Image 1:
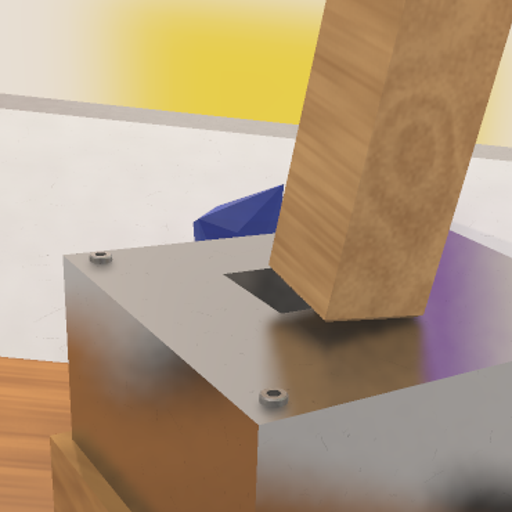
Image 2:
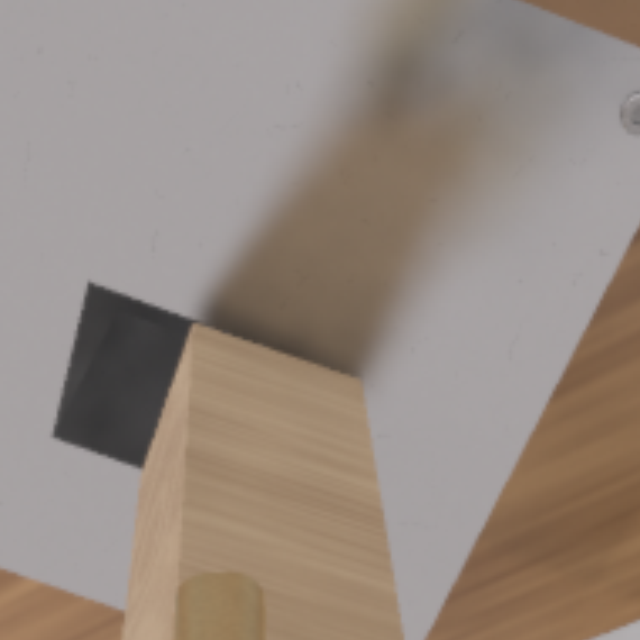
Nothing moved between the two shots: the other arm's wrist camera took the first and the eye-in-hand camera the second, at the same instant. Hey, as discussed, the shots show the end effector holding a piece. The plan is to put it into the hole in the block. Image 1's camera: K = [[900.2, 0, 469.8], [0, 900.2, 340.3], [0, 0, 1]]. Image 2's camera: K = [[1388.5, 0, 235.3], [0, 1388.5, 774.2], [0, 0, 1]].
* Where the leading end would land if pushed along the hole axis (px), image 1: (344, 306)
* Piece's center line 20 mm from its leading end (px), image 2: (249, 503)
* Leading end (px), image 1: (345, 294)

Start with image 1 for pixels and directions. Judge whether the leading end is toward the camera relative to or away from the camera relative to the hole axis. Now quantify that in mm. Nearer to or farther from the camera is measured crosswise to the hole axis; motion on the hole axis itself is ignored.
10 mm toward

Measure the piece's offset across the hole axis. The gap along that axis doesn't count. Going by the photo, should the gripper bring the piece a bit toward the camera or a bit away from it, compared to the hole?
A bit away from the camera, 10 mm.
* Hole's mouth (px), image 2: (153, 393)

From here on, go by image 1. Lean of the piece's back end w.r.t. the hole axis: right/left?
Right
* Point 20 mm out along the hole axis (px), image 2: (119, 473)
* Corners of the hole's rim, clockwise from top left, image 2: (88, 281), (264, 345), (213, 494), (51, 437)
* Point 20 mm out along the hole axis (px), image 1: (307, 188)
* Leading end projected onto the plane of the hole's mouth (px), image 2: (251, 417)
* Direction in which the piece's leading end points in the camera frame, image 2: [0.00, -0.64, 0.77]
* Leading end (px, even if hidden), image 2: (248, 427)

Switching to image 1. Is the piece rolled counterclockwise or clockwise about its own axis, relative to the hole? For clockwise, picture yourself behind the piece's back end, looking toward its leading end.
Clockwise
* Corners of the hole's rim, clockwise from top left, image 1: (222, 274), (320, 261), (381, 296), (280, 313)
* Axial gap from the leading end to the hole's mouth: 3 mm
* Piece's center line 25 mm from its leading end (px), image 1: (376, 171)

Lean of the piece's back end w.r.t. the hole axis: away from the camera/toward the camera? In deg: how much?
4° toward
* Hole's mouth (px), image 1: (302, 285)
